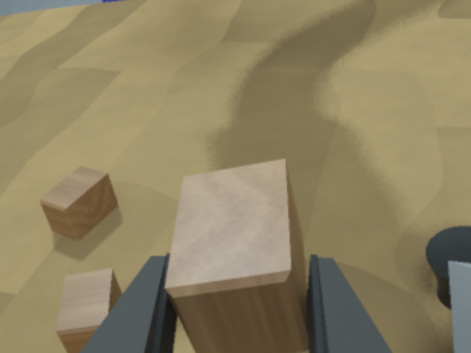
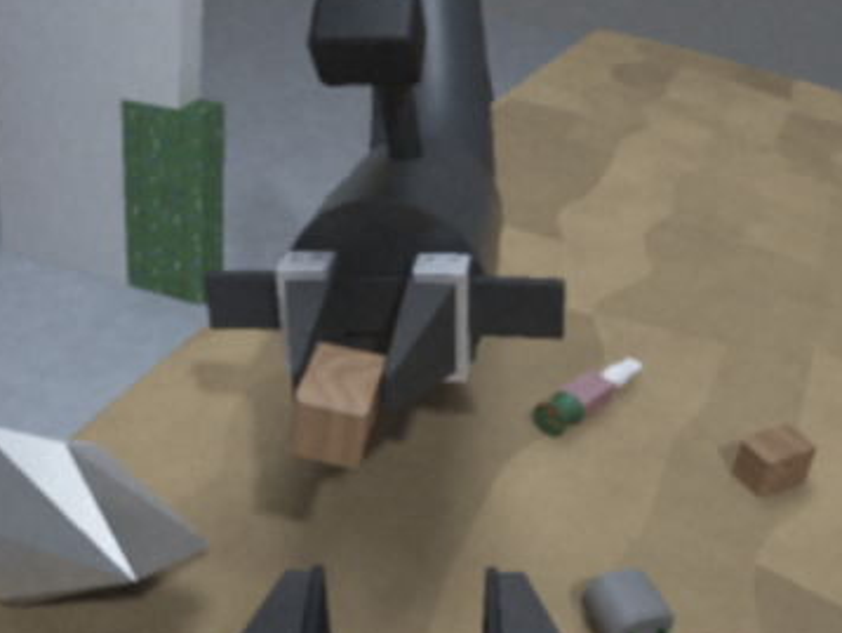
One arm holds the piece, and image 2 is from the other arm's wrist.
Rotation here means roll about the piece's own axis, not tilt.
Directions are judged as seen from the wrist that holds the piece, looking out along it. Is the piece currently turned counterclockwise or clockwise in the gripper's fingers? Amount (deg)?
12° counterclockwise
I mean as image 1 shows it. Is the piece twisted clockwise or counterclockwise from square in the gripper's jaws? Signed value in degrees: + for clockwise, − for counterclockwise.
-12
